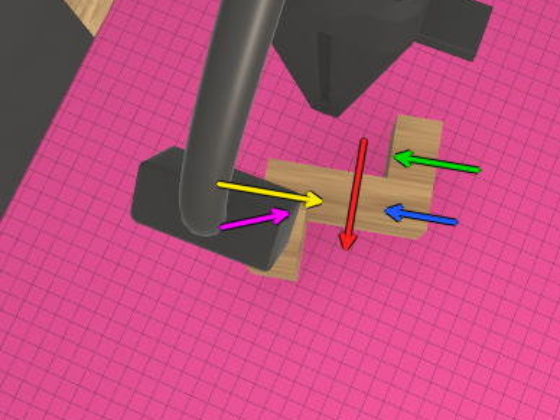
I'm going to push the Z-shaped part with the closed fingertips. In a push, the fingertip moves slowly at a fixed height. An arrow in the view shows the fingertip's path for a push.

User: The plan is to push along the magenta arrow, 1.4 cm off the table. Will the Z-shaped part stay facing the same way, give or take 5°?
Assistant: Yes
